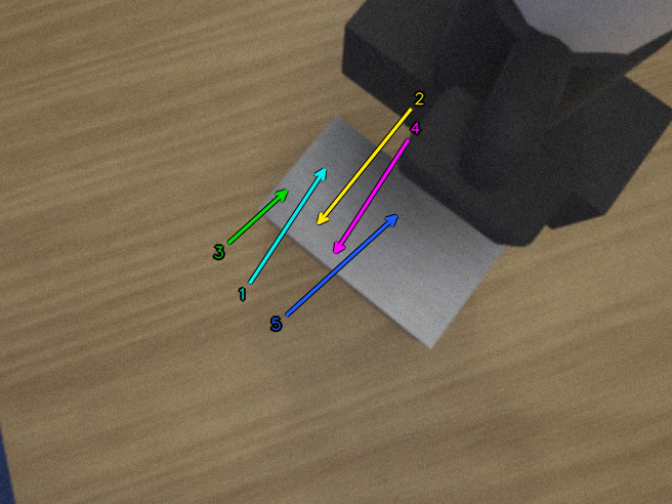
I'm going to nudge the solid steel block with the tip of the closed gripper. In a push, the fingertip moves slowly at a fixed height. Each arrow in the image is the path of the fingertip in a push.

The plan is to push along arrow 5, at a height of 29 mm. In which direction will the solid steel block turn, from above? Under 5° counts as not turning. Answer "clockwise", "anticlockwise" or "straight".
straight
